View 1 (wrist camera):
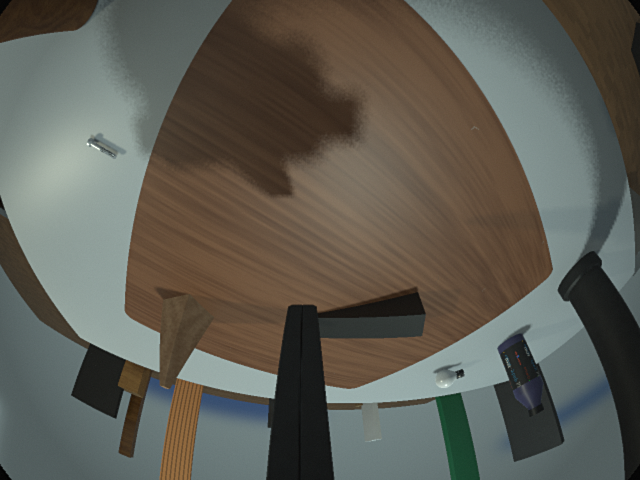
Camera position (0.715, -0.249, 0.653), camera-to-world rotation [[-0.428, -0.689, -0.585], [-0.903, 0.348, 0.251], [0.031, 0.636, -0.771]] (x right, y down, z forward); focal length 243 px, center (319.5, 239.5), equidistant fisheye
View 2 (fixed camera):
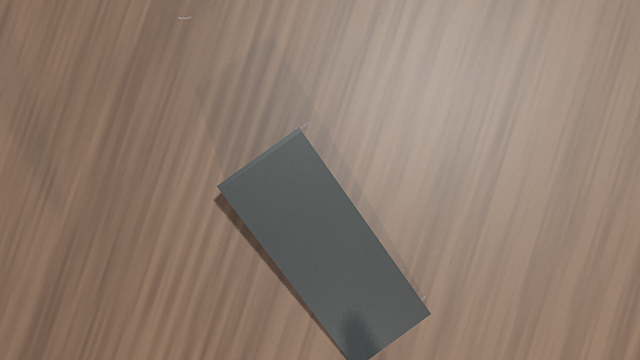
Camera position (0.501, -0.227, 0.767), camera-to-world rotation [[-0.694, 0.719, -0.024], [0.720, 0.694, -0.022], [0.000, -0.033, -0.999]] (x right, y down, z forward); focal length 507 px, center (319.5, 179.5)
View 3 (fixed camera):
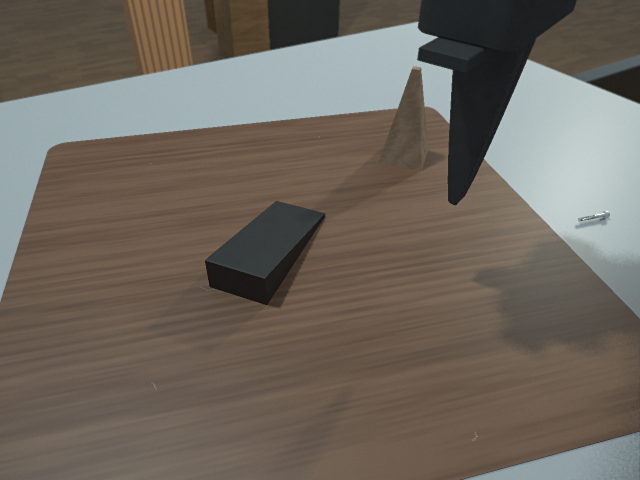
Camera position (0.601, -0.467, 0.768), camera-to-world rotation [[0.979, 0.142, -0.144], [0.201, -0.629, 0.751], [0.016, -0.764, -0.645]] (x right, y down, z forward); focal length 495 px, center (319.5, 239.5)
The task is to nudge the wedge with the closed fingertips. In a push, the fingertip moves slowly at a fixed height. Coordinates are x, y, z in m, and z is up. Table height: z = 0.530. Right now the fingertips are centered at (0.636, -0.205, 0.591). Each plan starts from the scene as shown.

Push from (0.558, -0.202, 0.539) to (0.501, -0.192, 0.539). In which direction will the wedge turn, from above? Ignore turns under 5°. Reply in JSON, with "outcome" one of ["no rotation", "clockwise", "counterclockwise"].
{"outcome": "counterclockwise"}

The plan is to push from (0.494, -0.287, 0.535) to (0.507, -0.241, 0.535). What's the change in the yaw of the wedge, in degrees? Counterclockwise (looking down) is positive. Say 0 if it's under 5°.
0

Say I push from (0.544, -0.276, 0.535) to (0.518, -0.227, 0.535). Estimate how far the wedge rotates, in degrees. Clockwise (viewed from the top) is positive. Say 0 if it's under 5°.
18
